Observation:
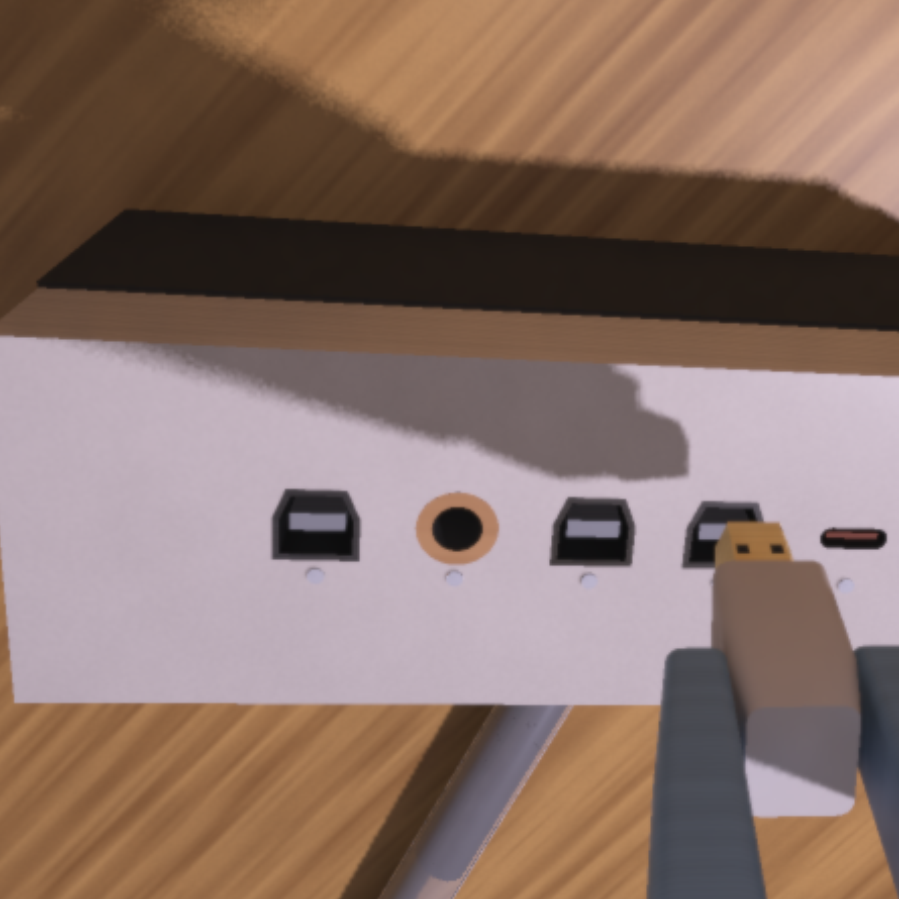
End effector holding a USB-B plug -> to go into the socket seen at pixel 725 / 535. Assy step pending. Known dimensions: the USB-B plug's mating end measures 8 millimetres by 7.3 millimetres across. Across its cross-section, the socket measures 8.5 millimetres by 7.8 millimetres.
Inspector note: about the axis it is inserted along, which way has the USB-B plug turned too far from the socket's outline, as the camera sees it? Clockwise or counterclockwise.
counterclockwise
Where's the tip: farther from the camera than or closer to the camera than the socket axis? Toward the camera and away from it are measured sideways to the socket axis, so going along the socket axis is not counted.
closer
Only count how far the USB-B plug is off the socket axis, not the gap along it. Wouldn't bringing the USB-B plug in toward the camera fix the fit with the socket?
No
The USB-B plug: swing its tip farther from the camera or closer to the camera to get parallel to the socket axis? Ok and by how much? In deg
closer, 3°
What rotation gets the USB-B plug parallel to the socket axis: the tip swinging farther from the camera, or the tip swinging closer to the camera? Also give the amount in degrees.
closer, 3°
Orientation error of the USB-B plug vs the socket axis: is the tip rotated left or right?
right
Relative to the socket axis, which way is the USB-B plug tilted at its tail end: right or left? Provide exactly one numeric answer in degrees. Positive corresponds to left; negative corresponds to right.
4
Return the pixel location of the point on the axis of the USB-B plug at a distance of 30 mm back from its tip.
[796, 739]
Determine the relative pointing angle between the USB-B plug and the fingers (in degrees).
0°
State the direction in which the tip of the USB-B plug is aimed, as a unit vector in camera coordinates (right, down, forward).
[-0.03, -0.31, 0.95]
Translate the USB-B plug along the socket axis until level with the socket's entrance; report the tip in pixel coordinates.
[724, 480]
